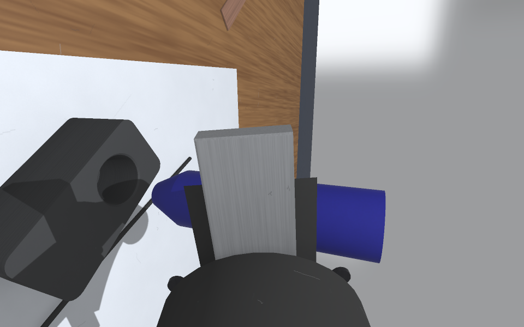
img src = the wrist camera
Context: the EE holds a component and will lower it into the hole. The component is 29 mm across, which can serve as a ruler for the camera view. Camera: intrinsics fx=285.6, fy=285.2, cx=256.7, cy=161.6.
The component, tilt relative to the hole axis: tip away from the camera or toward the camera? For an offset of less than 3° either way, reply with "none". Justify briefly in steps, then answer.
Tip at [160, 194]
50 mm back along its center line: [245, 206]
If it were straight, that would be at [245, 206]
The difference has a component of 0.0 px toward the camera
At about 0.77 px/mm, that's 0.0 / 0.77 = 0.0 mm
Its back end leans asin(0.0 / 50) = 0° that way
Answer: none

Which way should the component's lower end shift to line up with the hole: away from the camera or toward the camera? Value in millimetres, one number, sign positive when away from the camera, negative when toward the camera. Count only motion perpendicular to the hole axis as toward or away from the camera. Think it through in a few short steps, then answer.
Tip at [160, 194], hole at [120, 179]
Gap along the axis ≈ 30.9 mm
Pushed straight in, it lands at [116, 187]
Its miss has a component of 2.2 px toward the camera
Scale that way ≈ 1.36 px/mm
Offset = 2.2 / 1.36 = 1.6 mm
Answer: 1.6

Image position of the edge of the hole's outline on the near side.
[99, 176]

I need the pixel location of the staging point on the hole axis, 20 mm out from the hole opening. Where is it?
[147, 183]

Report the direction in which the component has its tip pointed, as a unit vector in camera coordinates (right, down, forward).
[-0.93, -0.08, 0.35]

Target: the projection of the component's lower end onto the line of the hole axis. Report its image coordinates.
[163, 185]

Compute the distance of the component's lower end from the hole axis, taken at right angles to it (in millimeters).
5.0 mm
